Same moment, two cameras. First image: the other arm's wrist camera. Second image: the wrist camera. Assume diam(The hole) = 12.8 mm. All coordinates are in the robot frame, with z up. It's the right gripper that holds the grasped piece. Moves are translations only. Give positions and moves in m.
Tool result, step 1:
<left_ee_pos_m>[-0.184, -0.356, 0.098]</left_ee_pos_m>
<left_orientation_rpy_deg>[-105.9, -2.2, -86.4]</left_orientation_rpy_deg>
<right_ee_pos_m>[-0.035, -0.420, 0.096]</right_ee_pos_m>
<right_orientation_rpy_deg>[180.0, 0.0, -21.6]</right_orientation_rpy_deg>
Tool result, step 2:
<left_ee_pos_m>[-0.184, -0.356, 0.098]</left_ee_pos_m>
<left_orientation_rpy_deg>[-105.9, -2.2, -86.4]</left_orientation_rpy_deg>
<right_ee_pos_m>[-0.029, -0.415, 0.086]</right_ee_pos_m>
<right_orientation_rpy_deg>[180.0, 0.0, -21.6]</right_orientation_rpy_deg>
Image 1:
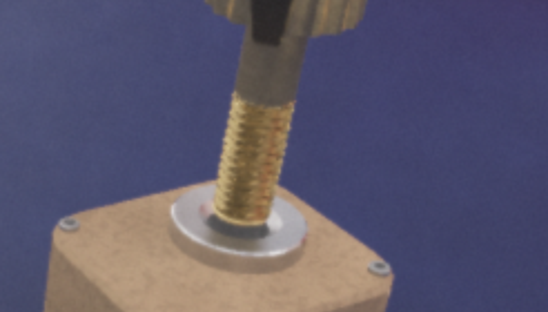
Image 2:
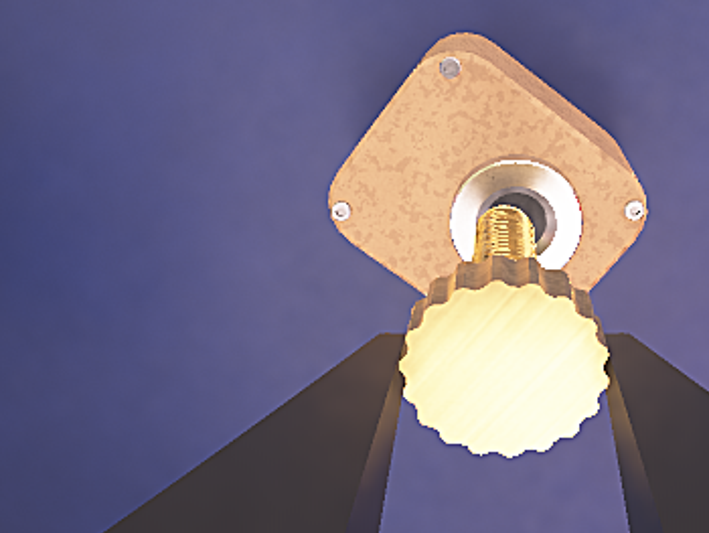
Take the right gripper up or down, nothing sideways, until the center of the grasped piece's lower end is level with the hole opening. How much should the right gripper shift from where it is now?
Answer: [0.000, 0.000, -0.003]
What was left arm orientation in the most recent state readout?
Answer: [-105.9, -2.2, -86.4]
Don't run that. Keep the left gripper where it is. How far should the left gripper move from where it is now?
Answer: [0.000, 0.000, 0.000]
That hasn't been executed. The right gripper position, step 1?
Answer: [-0.035, -0.420, 0.096]
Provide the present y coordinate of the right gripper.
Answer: -0.415
